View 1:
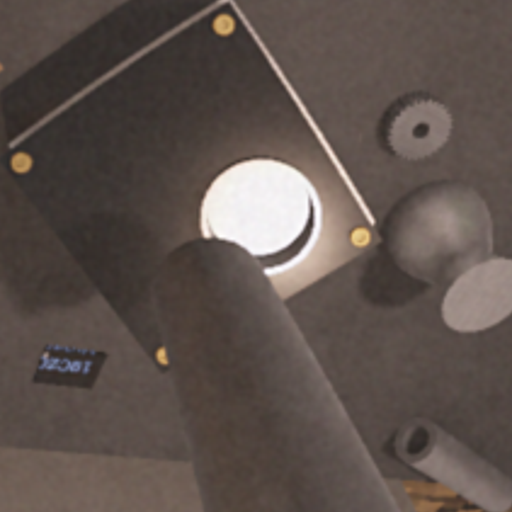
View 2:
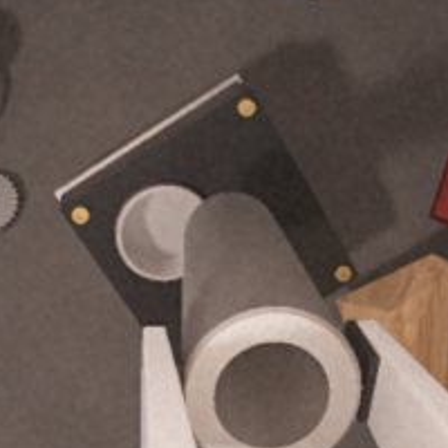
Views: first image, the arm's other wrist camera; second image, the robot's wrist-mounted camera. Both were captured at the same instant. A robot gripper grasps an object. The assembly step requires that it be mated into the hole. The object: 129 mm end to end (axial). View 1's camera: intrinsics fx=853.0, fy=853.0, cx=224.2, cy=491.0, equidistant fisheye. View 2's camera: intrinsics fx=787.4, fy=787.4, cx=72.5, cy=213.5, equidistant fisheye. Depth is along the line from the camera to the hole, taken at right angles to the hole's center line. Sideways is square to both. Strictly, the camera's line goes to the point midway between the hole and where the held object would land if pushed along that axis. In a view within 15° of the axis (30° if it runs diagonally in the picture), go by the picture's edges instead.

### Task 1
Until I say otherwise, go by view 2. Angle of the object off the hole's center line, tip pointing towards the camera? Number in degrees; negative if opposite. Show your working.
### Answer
If it were straight, the object would be seen about 20° from end-on
It's seen about 12° from end-on
Its back end leans 20 - 12 = 8° nearer to the camera, so its tip points further from the camera
=> -8
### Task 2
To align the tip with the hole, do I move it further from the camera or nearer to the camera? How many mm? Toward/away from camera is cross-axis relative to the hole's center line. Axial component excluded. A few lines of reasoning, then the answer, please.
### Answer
View 2: tip at [231, 239], hole at [165, 234]
View 1: tip at [209, 291], hole at [261, 218]
Let g be the gap along the axis, d the offset away from view 2's camera, and s the offset to the right in view 2
s ≈ 19.1 mm
In view 2 it looks 9.7 mm out along the axis: 0.3 g + 0.95 d - 0.1 s = 9.7
In view 1 it looks 14.7 mm out along the axis: 0.24 g - 0.95 d + 0.21 s = 14.7
Solving: g = 41.3 mm, d = -0.8 mm
=> 0.8 mm further
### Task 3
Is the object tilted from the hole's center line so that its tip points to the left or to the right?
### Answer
Right
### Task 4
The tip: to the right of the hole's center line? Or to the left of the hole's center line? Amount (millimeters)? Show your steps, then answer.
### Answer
Tip at [231, 239], hole at [165, 234]
Gap along the axis ≈ 41.6 mm
Pushed straight in, it lands at [209, 207]
Its miss has a component of 51.1 px to the right
Scale that way ≈ 2.68 px/mm
Offset = 51.1 / 2.68 = 19.1 mm
=> 19.1 mm right
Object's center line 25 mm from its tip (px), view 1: [225, 331]
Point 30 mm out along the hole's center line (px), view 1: [268, 243]
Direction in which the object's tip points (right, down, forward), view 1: [-0.17, -0.58, 0.80]
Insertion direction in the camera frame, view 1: [-0.03, -0.52, 0.85]
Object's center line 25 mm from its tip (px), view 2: [235, 256]
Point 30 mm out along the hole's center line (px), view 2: [175, 258]
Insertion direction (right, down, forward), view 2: [0.00, -0.25, 0.97]
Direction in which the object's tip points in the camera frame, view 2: [0.14, -0.17, 0.98]
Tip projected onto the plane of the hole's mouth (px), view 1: [208, 250]
